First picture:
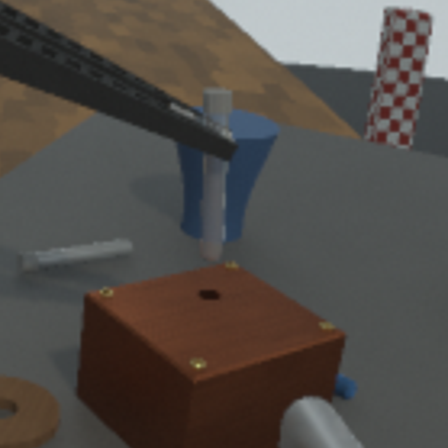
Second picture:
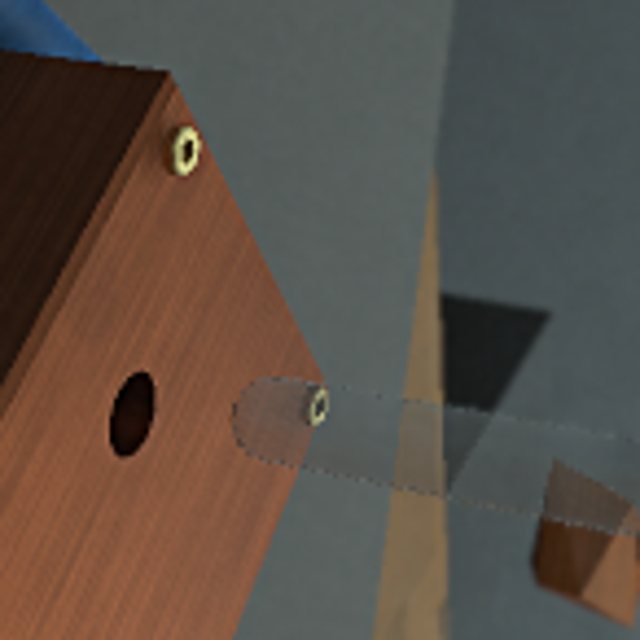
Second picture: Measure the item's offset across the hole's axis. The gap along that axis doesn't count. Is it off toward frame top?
Yes

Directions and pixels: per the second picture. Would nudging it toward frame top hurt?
Yes

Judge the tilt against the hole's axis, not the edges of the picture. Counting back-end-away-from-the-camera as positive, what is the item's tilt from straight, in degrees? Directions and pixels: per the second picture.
-6 degrees

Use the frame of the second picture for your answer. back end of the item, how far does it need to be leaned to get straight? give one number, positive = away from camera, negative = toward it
+6°

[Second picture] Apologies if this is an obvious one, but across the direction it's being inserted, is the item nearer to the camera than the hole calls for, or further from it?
nearer

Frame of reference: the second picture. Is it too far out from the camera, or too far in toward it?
Too far in toward the camera, 2.4 mm.

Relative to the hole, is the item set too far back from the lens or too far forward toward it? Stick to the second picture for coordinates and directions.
Too far forward toward the lens, 2.4 mm.
